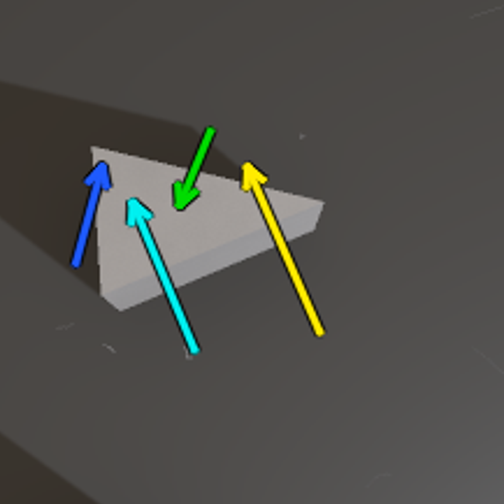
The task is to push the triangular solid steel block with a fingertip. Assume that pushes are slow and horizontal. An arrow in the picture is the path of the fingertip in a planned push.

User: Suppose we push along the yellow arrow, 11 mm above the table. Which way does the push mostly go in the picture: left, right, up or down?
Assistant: up

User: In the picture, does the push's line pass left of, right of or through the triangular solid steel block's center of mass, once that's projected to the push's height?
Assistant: Right of it

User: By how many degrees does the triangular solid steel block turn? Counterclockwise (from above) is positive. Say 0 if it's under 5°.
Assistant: 45
